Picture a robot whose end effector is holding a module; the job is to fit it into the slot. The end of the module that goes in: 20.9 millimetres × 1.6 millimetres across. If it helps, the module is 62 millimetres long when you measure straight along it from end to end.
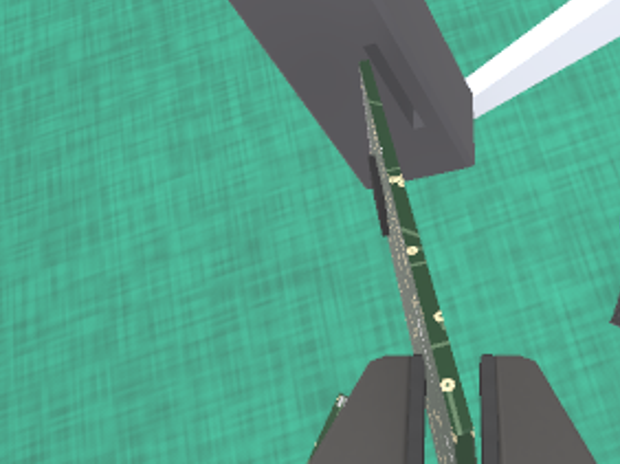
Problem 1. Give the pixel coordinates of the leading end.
[371, 120]

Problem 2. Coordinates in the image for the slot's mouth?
[395, 88]

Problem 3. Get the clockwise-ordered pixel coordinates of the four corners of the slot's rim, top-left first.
[362, 46], [375, 43], [425, 126], [413, 129]

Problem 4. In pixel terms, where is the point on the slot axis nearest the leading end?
[393, 123]

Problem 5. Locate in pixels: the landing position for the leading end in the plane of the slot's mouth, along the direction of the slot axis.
[374, 85]

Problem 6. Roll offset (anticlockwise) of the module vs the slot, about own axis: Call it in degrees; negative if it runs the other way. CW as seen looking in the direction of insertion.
-17

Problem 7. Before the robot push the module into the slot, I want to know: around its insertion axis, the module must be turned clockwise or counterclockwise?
Counterclockwise

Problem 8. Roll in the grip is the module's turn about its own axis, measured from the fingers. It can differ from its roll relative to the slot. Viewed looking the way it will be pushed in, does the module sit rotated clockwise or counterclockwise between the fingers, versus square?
counterclockwise

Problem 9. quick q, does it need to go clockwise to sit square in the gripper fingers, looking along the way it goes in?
yes

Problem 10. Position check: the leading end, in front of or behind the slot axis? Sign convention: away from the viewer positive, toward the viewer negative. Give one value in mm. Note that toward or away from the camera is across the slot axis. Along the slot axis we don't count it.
-0.4

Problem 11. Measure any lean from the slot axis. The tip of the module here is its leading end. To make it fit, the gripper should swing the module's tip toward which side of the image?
Right

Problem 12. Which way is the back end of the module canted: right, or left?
It's canted right.

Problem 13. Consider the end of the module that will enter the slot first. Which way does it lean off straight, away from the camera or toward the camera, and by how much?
Away from the camera, 22°

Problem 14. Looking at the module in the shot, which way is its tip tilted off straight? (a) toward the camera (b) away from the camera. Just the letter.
b
